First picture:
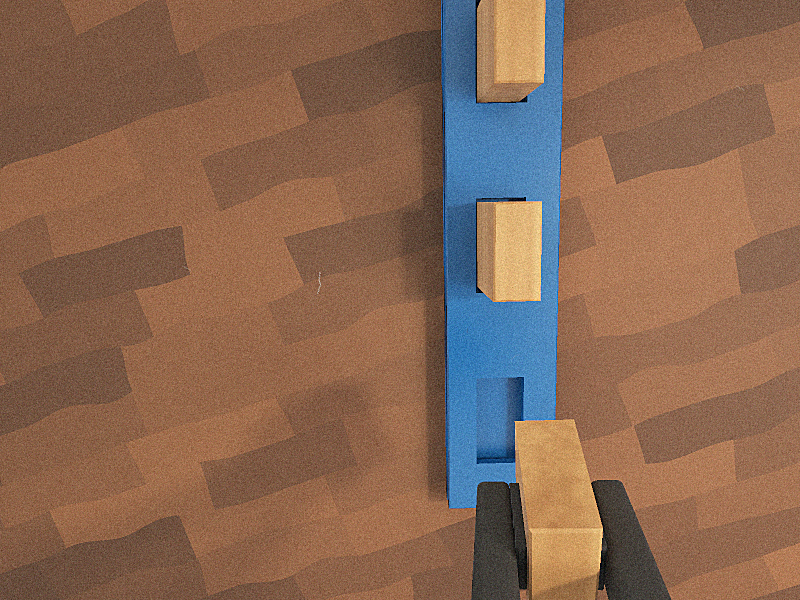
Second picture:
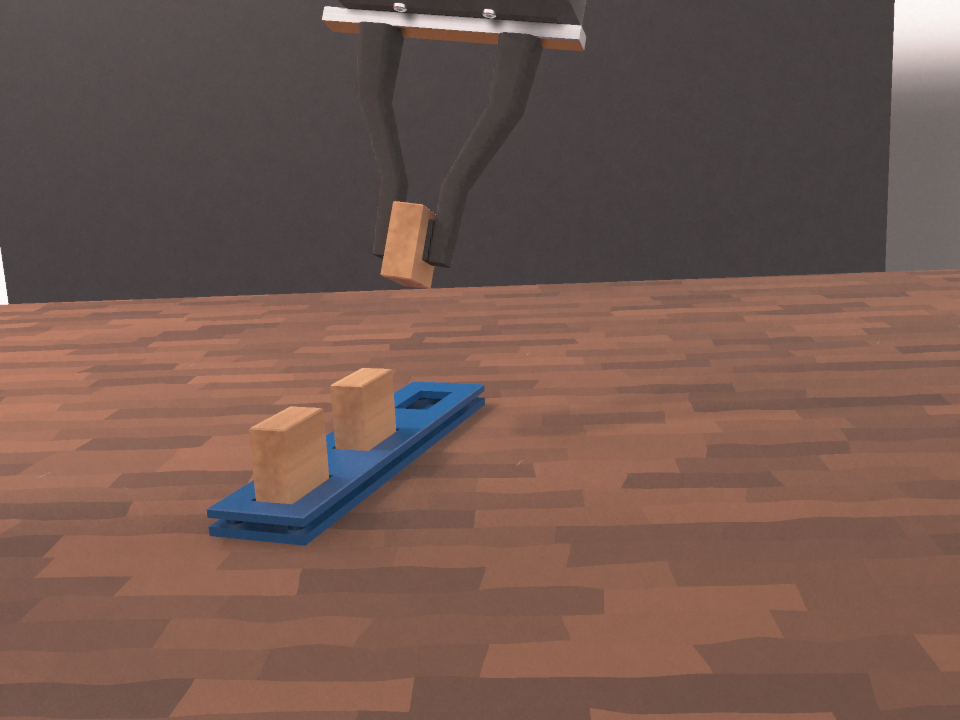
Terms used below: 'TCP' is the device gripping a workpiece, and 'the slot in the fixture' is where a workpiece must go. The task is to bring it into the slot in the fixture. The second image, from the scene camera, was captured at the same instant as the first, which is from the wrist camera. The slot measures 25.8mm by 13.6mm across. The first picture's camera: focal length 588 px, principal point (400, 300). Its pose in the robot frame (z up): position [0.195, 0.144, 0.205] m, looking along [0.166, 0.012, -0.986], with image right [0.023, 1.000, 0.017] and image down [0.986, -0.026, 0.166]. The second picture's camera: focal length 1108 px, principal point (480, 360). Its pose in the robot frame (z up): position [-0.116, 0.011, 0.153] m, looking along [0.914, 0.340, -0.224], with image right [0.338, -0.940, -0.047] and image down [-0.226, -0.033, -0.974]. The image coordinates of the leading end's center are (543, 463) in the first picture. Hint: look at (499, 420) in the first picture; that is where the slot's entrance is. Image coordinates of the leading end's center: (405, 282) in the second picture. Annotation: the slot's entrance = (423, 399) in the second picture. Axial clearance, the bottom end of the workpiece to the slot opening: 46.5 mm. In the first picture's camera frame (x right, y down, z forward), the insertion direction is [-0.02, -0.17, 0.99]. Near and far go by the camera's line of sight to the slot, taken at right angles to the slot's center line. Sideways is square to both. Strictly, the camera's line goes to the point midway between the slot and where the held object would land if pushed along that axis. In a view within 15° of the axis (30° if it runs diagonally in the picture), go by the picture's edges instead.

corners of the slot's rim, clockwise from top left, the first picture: (476, 378), (523, 377), (522, 462), (476, 463)
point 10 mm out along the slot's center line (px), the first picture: (506, 434)
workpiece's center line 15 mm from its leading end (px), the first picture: (553, 521)
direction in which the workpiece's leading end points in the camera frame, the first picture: [0.09, -0.47, 0.88]
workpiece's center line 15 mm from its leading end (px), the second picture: (412, 242)
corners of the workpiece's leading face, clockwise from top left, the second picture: (382, 275), (409, 279), (428, 289), (402, 285)
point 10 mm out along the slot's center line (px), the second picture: (422, 374)
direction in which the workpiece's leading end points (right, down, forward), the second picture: [-0.17, 0.98, -0.05]
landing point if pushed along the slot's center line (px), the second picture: (413, 405)
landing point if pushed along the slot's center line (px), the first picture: (501, 391)
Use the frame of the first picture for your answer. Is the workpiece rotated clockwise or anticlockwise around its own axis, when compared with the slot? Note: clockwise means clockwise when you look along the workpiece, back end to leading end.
anticlockwise
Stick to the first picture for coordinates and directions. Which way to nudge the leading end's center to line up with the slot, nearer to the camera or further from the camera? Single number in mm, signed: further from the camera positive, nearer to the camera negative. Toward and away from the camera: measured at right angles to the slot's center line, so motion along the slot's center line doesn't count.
8
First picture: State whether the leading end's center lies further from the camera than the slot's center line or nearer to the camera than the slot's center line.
nearer
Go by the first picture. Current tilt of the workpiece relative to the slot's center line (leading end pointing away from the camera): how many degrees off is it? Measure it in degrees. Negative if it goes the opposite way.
-14
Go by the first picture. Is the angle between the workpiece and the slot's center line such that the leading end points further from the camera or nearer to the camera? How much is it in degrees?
14 deg nearer
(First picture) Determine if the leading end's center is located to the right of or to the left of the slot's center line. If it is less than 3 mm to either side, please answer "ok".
right
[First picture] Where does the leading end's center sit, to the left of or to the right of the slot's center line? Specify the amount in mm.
4 mm right
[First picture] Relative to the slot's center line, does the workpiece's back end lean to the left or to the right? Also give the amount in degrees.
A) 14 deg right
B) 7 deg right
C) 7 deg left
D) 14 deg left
D
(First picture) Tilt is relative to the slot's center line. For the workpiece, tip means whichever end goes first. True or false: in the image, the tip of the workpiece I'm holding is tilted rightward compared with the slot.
True
